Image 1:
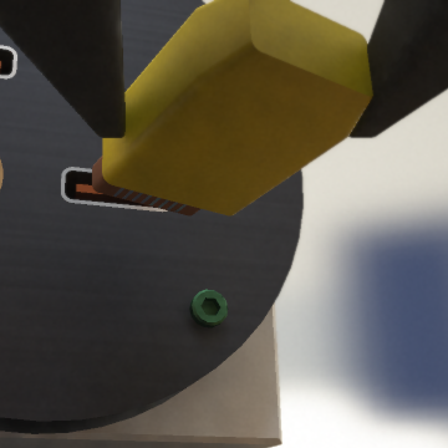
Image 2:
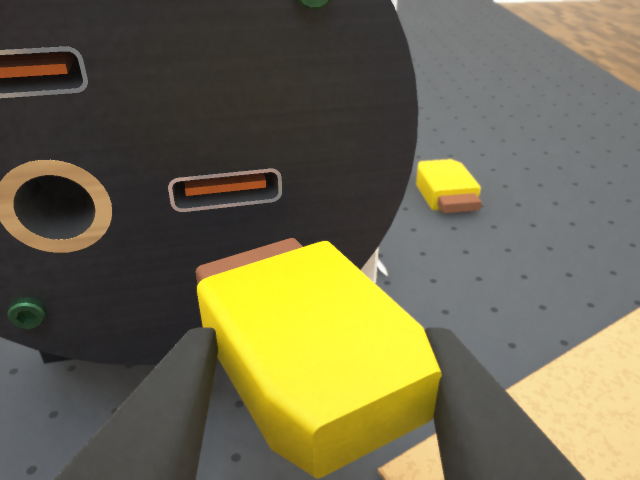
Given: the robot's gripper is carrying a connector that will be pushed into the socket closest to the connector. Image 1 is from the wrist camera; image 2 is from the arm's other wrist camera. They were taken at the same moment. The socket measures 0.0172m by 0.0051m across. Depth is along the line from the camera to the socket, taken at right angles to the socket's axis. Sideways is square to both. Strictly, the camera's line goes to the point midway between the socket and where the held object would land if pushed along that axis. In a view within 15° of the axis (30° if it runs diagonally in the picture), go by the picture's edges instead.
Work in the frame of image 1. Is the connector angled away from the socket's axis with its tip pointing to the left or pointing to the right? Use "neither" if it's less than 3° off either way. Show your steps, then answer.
Tip at (144, 191)
30 mm back along its center line: (279, 71)
If it were straight, that would be at (206, 61)
The difference has a component of 73.2 px to the right
At about 9.46 px/mm, that's 73.2 / 9.46 = 7.7 mm
Its back end leans asin(7.7 / 30) = 15° that way, so its tip points to the left
=> Left

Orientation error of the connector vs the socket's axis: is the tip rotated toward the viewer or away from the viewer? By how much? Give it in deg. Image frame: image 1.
8° toward

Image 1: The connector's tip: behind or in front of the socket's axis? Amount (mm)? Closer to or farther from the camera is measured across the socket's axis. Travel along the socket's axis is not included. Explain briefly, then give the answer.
Image 1: tip at (144, 191), socket at (118, 189)
Image 2: tip at (248, 262), socket at (226, 190)
Let g be the gap along the axis, d the offset away from image 1's camera, and s the offset to the right in image 1
s ≈ 3.7 mm
In image 1 it looks 1.2 mm out along the axis: 0.48 g + 0.88 d - 0.03 s = 1.2
In image 2 it looks 11.5 mm out along the axis: 0.48 g - 0.8 d + 0.36 s = 11.5
Solving: g = 12.4 mm, d = -5.3 mm
=> 5.3 mm in front

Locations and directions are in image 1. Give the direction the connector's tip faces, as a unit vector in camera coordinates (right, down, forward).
[-0.49, 0.30, 0.81]

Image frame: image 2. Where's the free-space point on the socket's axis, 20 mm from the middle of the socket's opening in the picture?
(239, 260)

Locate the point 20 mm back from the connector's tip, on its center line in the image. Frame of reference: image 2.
(310, 339)

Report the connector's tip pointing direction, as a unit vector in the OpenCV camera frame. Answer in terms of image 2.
[-0.49, -0.46, 0.74]

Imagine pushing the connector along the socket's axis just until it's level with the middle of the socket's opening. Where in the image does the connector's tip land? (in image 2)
(239, 220)

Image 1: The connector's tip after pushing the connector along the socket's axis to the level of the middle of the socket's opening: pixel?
(127, 225)

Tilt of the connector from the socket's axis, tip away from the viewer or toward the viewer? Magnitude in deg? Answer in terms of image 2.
1° away
